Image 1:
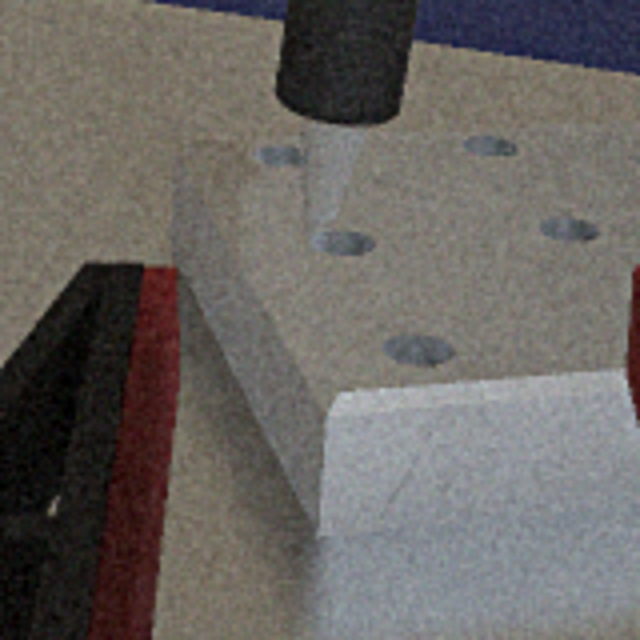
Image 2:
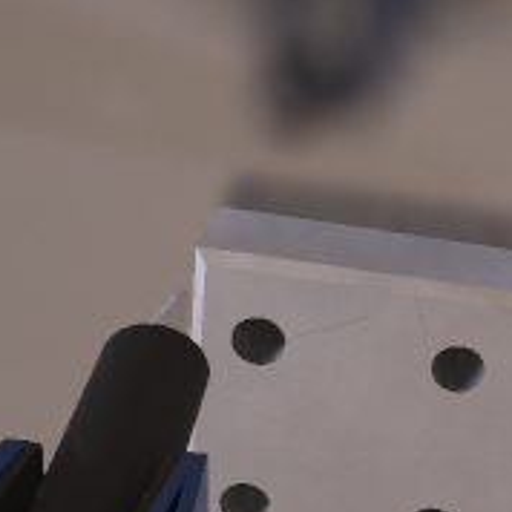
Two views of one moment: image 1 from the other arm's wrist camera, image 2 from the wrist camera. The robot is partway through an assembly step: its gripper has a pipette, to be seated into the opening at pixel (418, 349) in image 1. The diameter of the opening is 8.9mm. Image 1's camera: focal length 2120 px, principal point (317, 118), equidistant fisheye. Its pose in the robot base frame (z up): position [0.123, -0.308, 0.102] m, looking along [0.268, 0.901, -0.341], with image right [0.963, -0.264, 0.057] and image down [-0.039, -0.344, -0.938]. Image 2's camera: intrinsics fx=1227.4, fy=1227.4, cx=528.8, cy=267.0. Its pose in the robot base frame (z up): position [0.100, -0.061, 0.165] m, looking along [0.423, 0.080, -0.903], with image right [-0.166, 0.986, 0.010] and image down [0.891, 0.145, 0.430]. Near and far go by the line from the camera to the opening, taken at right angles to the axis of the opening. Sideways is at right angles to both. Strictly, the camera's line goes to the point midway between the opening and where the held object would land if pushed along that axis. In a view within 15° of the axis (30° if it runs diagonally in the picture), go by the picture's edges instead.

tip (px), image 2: (183, 293)
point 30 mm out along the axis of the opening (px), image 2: (218, 443)
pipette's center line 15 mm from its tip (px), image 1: (333, 125)
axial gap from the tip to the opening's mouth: 18 mm
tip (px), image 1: (313, 250)
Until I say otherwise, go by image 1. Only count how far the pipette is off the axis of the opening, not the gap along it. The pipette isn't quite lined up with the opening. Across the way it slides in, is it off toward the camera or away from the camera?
toward
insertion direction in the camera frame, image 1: [-0.06, 0.94, 0.34]
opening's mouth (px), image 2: (258, 341)
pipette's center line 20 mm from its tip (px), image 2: (151, 377)
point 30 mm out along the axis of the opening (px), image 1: (437, 120)
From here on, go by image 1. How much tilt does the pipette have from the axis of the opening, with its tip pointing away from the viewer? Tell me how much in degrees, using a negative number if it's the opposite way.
-4
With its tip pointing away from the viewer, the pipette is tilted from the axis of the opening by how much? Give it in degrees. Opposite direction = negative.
-4
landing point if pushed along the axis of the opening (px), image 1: (304, 391)
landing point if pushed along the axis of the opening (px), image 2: (211, 242)
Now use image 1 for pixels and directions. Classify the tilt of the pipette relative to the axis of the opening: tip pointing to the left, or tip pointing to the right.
left
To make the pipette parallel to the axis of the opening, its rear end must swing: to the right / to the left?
left
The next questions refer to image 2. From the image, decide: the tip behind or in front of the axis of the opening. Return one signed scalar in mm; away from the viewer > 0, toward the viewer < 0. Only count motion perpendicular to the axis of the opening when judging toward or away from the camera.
-13
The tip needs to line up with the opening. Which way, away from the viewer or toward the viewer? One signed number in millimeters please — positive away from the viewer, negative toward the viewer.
13
